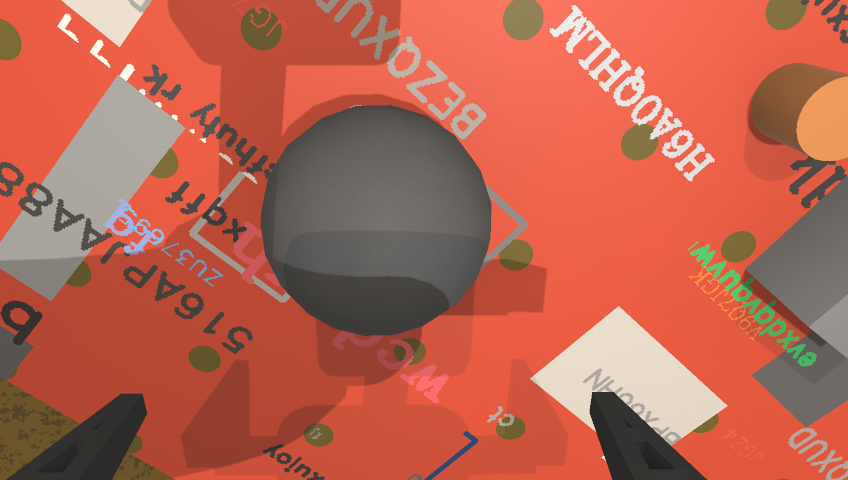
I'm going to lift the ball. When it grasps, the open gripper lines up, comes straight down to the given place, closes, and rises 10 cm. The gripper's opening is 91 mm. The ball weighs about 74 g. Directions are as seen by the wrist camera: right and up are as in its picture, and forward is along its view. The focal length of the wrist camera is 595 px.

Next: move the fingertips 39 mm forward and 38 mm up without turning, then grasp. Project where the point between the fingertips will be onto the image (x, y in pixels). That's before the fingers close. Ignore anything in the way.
(380, 221)

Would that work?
Yes.

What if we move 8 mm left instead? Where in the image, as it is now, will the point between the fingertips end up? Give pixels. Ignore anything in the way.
(327, 402)

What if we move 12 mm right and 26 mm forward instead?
(428, 373)

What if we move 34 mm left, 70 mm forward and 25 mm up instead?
(282, 267)
